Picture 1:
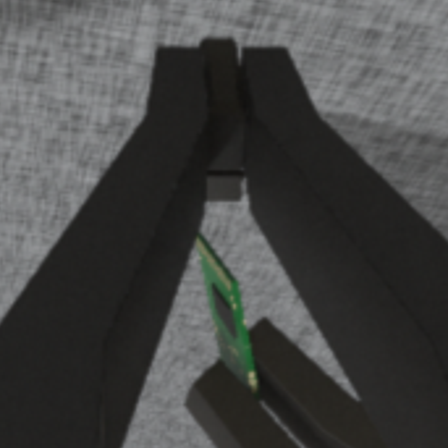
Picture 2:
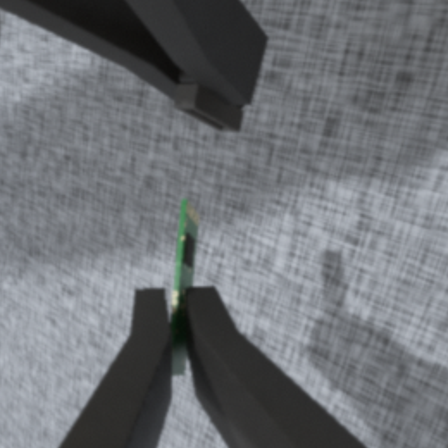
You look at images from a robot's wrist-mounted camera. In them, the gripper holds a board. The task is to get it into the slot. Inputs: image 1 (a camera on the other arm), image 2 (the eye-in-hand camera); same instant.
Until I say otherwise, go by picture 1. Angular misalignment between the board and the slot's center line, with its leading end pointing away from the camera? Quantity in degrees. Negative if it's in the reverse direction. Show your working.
Leading end at (214, 255)
30 mm back along its center line: (233, 348)
If it were straight, that would be at (210, 342)
The difference has a component of 5.7 px closer to the camera
At about 3.2 px/mm, that's 5.7 / 3.2 = 1.8 mm
Its rear end leans asin(1.8 / 30) = 3° that way, so its leading end points farther from the camera
Final answer: 3
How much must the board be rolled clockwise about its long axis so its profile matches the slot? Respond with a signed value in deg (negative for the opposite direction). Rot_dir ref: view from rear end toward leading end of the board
-22
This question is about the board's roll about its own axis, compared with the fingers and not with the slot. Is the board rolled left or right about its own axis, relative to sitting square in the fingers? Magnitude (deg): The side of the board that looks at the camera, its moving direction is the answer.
17° left
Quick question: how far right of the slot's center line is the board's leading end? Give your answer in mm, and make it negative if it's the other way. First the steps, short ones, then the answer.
Leading end at (214, 255), slot at (217, 160)
Gap along the axis ≈ 28.0 mm
Pushed straight in, it lands at (219, 160)
Its miss has a component of 1.4 px right
Scale that way ≈ 4.6 px/mm
Offset = 1.4 / 4.6 = 0.3 mm
Final answer: 0.3
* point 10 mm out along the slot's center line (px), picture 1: (216, 196)
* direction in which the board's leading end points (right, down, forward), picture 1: [-0.18, -0.88, -0.45]
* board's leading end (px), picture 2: (191, 207)
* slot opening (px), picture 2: (207, 120)
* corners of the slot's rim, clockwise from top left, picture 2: (184, 110), (191, 110), (229, 130), (222, 130)
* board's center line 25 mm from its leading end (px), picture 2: (184, 284)
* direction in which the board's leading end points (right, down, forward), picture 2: [0.10, -0.99, 0.12]
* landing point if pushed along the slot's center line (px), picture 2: (208, 120)
